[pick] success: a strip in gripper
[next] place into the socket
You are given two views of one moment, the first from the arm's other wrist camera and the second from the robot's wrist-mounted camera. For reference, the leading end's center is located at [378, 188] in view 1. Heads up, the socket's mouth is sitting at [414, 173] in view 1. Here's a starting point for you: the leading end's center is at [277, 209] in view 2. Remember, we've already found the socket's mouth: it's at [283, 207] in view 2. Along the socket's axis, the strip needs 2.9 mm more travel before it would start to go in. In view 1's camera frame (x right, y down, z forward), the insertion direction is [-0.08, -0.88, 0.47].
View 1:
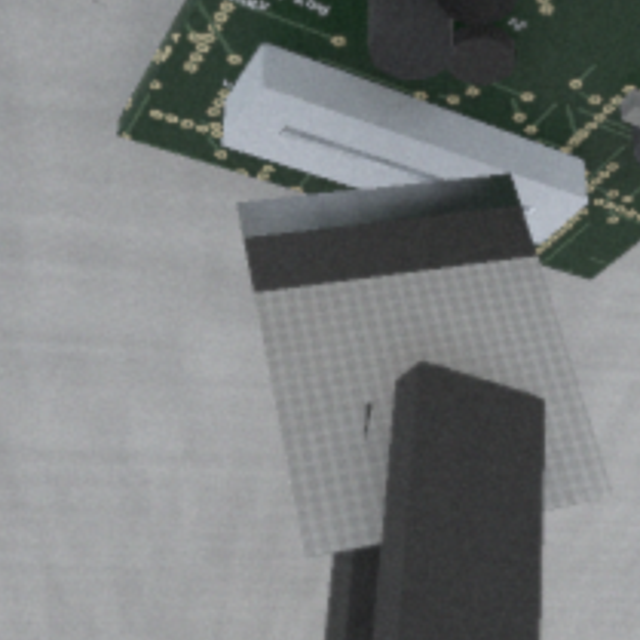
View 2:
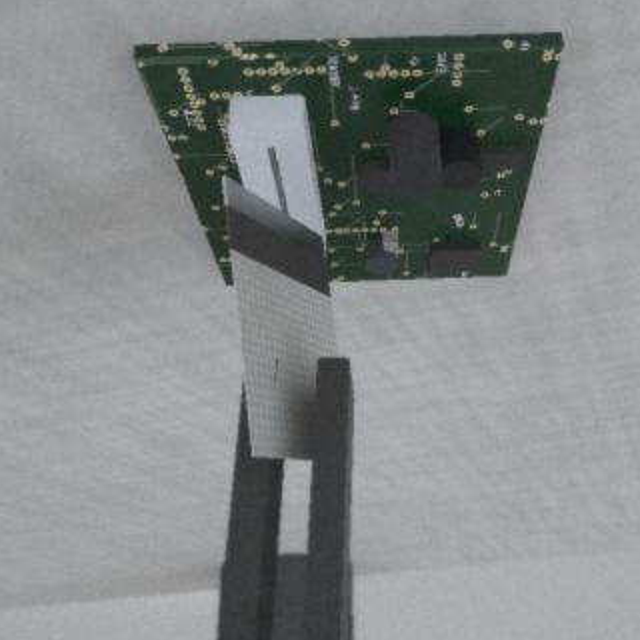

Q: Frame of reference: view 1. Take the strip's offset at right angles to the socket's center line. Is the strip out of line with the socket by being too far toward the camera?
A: Yes
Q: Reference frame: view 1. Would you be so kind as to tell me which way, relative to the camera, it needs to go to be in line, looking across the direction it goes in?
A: Away from the camera
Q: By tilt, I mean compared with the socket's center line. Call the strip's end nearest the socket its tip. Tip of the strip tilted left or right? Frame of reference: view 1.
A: Left
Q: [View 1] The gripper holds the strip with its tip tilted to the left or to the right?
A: The tip is tilted to the left.
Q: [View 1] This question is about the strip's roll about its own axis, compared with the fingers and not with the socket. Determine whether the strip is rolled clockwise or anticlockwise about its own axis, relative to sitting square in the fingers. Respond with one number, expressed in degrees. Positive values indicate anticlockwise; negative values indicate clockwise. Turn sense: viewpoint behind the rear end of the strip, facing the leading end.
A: +22
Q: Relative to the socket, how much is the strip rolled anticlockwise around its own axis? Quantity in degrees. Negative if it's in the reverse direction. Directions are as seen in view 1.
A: +23
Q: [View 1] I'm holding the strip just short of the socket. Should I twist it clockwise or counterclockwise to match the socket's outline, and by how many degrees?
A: Clockwise, 23 degrees.
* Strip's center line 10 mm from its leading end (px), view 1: [400, 274]
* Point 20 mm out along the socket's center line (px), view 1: [416, 353]
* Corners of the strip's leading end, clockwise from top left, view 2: [224, 178], [227, 177], [320, 235], [318, 236]
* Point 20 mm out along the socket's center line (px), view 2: [280, 331]
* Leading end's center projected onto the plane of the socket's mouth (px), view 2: [277, 192]
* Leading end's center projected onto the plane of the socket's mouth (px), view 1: [378, 164]
